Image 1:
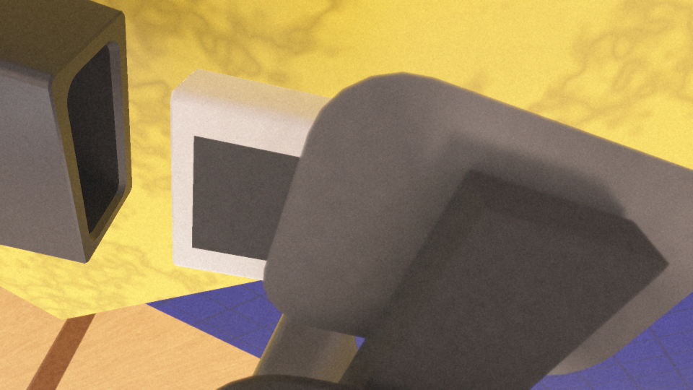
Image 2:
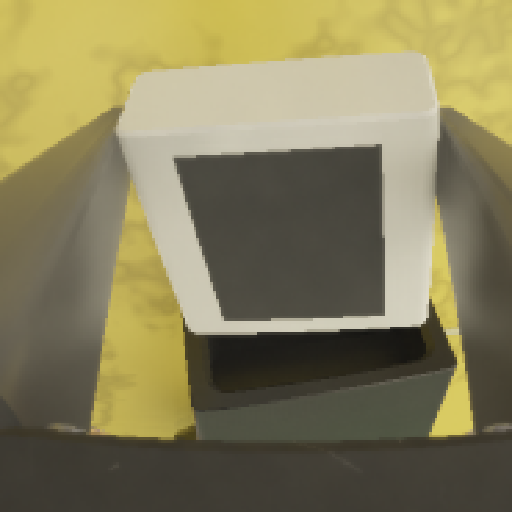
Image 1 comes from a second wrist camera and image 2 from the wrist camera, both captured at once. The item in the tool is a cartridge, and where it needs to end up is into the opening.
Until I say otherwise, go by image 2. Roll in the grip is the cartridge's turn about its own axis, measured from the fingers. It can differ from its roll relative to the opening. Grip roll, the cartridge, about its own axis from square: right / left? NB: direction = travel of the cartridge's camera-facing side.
Left
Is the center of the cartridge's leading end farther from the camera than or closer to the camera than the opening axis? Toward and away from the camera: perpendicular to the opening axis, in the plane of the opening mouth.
Closer
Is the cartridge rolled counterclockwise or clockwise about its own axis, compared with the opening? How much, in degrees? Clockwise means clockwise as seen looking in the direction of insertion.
13° clockwise
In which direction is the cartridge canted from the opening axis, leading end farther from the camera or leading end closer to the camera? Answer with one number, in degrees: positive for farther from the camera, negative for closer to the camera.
2
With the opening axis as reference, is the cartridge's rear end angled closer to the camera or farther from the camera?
Closer
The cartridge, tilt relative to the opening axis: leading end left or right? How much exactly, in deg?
7° right
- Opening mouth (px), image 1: [103, 151]
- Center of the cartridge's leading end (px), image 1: [184, 172]
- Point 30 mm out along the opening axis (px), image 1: [225, 184]
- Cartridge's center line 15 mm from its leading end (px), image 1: [245, 184]
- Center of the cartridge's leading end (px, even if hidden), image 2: [306, 298]
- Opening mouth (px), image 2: [317, 339]
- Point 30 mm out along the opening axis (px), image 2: [324, 253]
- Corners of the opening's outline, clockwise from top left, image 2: [204, 320], [407, 291], [432, 353], [213, 388]
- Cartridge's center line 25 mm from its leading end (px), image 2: [293, 216]
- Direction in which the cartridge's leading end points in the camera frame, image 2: [0.12, 0.78, 0.61]
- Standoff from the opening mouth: 20 mm
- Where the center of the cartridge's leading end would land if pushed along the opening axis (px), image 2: [303, 352]
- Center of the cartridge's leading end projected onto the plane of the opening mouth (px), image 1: [95, 148]
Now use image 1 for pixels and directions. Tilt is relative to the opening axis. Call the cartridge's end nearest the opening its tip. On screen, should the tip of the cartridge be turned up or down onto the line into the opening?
up
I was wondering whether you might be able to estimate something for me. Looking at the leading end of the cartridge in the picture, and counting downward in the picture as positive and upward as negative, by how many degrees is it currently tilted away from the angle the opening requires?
+5°
